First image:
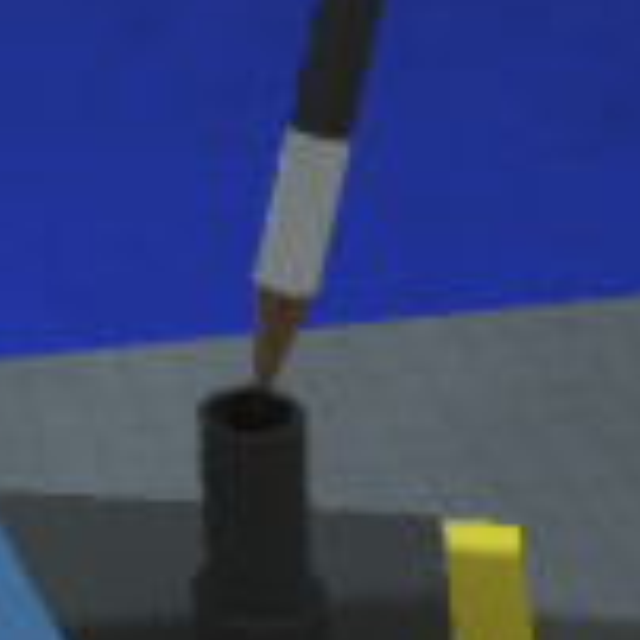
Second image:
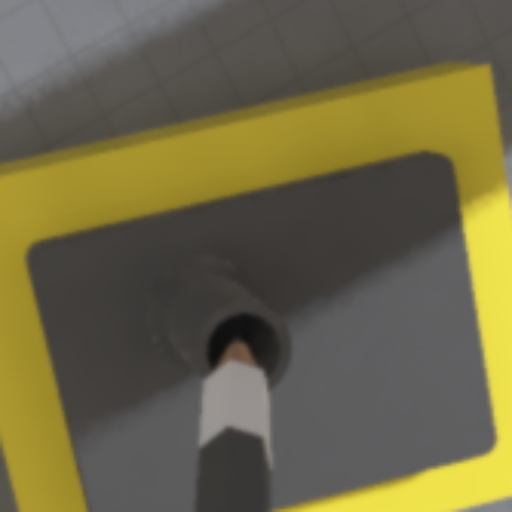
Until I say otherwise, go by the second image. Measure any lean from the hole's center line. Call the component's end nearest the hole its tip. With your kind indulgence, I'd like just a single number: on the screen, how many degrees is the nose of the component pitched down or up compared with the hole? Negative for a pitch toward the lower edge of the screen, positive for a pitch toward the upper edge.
+10.5°

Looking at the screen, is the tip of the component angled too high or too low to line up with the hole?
Too high

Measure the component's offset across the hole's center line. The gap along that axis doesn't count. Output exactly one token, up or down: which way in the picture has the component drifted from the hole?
up

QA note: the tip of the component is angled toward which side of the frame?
Right

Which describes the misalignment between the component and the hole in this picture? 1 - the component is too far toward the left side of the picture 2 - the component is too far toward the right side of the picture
1

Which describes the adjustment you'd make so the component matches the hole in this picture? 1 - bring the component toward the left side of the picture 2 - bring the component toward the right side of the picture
2
